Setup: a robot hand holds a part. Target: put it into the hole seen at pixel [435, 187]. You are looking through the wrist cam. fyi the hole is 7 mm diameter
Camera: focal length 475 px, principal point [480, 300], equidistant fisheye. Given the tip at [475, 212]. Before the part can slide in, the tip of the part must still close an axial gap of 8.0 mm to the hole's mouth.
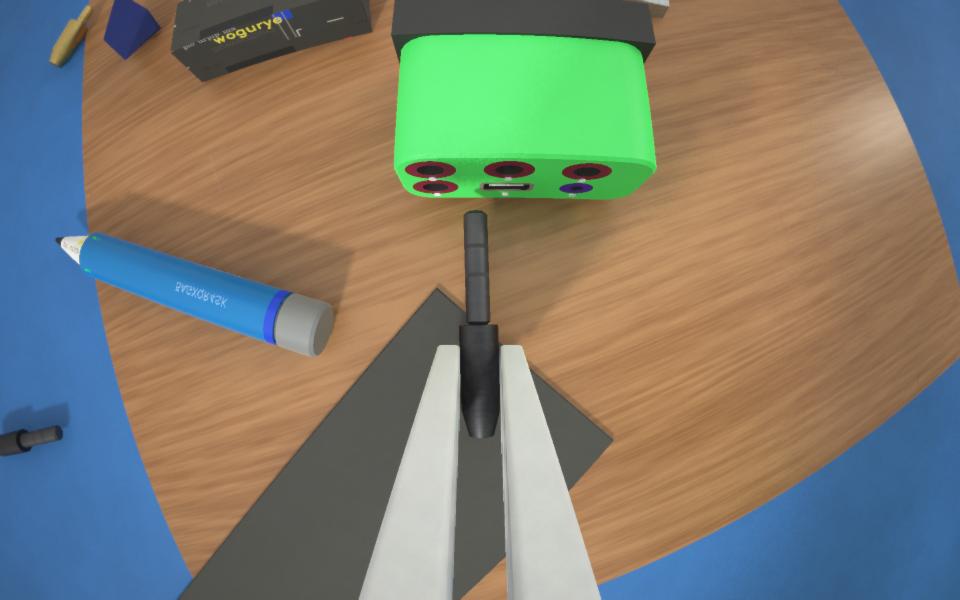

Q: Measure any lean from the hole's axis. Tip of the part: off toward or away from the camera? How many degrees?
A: Toward, 2°

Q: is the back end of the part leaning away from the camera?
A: yes

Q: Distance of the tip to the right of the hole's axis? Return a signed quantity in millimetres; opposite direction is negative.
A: +11

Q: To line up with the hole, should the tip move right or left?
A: Left

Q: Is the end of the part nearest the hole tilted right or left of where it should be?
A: left

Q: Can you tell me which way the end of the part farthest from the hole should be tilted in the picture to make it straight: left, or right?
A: Left

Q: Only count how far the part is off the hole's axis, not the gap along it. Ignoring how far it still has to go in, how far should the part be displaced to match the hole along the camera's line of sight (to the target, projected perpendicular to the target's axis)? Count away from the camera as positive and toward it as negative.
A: +3 mm

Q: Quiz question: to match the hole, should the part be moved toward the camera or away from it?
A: Away from it
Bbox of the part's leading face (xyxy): [466, 210, 483, 213]
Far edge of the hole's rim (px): [435, 190]
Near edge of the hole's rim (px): [435, 183]
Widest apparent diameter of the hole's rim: 25 px
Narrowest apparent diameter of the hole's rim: 8 px
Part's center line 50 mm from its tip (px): [480, 400]
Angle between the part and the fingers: 58°
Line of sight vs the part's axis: 77°
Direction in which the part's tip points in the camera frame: [-0.03, -1.00, 0.04]
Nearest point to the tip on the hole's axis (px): [434, 214]
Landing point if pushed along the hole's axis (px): [475, 183]
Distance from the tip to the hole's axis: 11 mm
